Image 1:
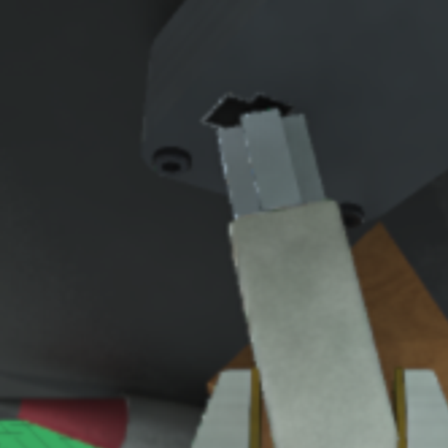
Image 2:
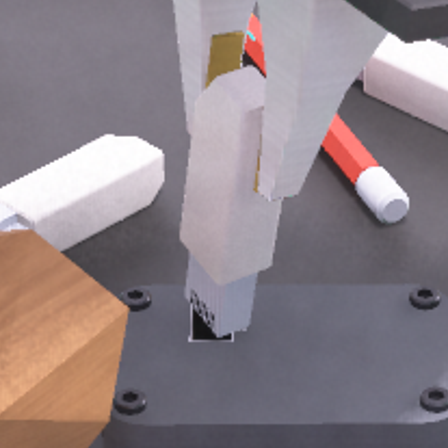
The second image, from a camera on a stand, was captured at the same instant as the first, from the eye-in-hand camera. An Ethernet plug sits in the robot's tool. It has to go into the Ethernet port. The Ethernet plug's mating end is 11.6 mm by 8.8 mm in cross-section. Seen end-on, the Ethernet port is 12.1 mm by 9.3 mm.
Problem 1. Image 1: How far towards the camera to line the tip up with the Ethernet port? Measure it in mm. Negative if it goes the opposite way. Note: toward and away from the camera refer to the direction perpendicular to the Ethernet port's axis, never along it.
-0.5
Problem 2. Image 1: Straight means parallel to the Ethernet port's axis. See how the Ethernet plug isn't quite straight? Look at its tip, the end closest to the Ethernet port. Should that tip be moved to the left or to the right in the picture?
Right
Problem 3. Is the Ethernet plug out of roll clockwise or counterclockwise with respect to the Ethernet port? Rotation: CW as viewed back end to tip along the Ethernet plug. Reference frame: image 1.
Counterclockwise
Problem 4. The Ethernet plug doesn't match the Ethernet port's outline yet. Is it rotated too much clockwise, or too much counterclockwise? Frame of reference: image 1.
It's rotated too much counterclockwise.
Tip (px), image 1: (261, 134)
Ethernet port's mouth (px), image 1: (254, 121)
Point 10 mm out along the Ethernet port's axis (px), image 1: (253, 183)
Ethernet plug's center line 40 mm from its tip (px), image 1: (326, 409)
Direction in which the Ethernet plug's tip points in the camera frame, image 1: [-0.21, -0.92, 0.34]
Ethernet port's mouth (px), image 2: (211, 320)
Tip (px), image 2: (216, 311)
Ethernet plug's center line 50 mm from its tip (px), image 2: (246, 101)
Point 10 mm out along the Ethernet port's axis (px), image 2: (210, 275)
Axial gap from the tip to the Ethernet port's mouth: 2.5 mm
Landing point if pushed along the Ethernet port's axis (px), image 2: (216, 322)
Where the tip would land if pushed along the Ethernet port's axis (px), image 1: (261, 119)
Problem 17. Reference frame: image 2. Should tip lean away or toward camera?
toward
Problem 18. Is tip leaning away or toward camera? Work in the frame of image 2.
away
